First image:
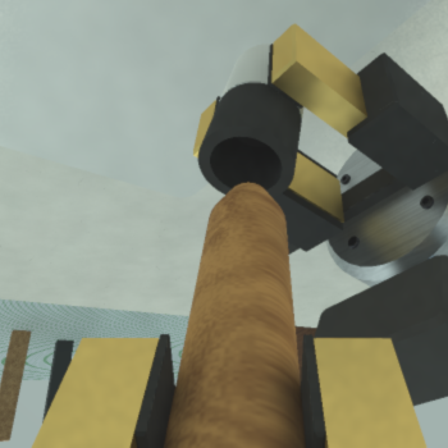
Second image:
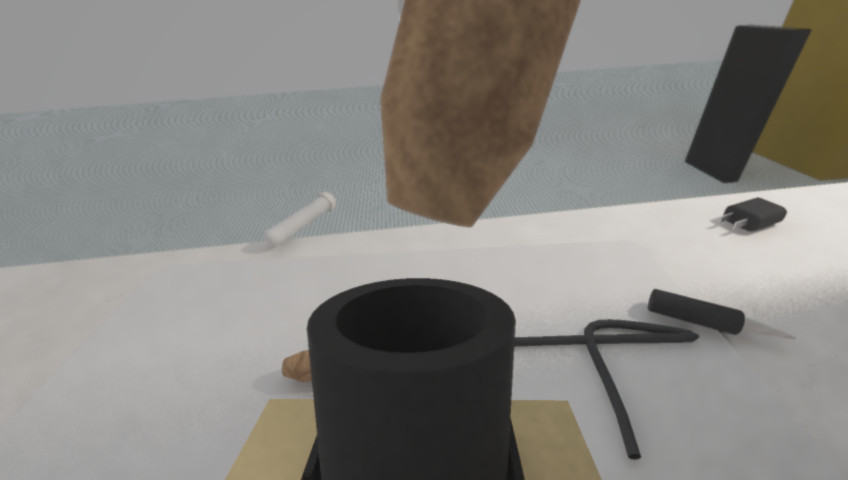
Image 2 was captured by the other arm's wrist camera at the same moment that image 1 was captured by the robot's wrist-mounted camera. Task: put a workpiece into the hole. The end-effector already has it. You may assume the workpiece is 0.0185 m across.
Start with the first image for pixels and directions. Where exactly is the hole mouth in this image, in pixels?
(245, 166)
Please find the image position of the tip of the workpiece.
(248, 201)
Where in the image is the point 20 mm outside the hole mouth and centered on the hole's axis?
(231, 217)
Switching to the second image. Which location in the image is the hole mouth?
(412, 312)
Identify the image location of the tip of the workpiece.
(430, 213)
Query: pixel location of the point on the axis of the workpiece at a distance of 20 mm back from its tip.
(479, 45)
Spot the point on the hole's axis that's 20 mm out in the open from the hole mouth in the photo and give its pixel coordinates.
(409, 166)
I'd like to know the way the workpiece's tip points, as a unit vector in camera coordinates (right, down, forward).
[-0.28, 0.94, 0.18]
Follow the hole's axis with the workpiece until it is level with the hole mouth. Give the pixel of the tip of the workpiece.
(430, 319)
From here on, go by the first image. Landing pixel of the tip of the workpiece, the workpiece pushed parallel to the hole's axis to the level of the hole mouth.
(257, 165)
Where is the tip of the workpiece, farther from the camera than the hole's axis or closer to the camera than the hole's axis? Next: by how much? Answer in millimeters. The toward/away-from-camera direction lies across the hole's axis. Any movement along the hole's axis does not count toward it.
closer, 1 mm
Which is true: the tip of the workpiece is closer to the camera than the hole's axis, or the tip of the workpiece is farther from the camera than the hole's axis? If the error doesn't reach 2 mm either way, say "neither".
neither
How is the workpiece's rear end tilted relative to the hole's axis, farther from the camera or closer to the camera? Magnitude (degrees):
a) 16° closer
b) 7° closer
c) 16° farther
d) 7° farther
a
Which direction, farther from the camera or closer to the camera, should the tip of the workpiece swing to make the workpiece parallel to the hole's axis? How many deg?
closer, 16°
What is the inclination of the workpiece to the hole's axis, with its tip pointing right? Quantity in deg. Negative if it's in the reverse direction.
-5
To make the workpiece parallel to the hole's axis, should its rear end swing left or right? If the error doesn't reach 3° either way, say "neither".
left
